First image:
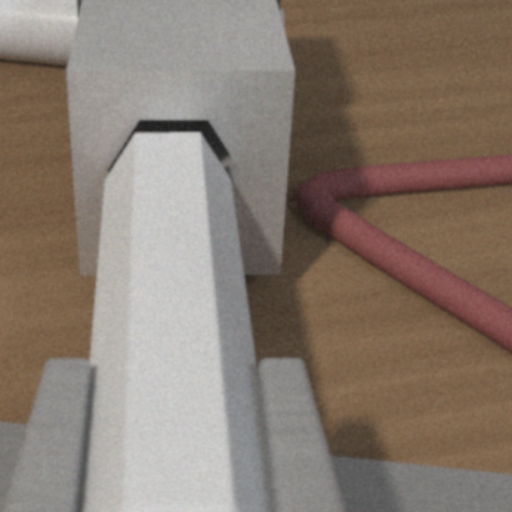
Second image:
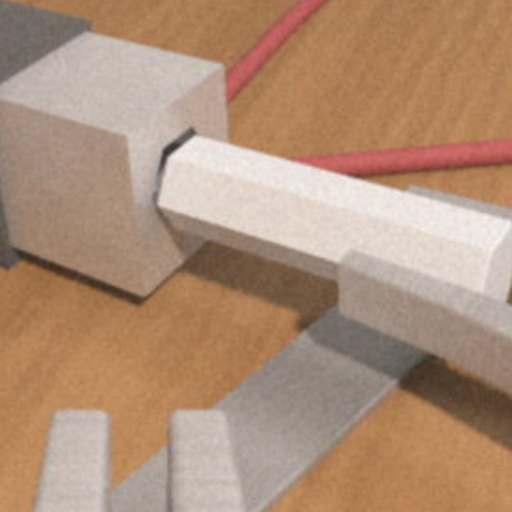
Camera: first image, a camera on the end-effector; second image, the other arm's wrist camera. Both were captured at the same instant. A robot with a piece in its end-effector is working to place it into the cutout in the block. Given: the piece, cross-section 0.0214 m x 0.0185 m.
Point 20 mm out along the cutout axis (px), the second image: (256, 198)
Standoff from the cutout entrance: 1.2 mm

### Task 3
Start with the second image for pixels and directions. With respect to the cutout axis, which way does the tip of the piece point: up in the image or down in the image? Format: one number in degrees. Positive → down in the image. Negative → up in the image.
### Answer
+1

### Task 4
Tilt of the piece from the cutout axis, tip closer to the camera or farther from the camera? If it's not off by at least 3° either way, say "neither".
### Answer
neither

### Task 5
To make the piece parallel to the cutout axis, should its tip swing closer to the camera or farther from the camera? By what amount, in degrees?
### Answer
Farther, 1°
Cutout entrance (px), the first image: (173, 170)
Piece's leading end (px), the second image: (183, 181)
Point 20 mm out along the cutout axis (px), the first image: (174, 241)
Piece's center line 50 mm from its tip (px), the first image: (173, 399)

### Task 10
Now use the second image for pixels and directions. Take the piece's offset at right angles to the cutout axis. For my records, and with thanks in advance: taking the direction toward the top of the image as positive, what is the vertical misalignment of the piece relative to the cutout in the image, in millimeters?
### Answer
-1.2 mm

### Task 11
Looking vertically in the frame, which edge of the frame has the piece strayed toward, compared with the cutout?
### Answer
The bottom edge

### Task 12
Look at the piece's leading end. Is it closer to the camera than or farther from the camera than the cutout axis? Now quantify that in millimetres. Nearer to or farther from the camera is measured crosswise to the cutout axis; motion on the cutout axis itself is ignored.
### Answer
Closer, 0.4 mm
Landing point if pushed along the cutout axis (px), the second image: (178, 180)
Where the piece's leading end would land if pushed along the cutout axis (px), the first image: (167, 174)
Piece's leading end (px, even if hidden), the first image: (167, 178)
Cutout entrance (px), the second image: (181, 175)
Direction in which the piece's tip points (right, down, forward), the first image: [-0.02, -0.49, 0.87]
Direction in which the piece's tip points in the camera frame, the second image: [-0.81, -0.21, 0.55]

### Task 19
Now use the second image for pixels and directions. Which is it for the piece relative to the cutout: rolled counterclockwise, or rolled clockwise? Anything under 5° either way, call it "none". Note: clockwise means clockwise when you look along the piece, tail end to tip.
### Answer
none

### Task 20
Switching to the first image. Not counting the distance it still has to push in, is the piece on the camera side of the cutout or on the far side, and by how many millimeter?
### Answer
On the far side, 0.7 mm.

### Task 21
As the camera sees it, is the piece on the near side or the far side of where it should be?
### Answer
the far side

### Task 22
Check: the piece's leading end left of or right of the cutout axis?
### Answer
Left

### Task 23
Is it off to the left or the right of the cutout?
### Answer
left
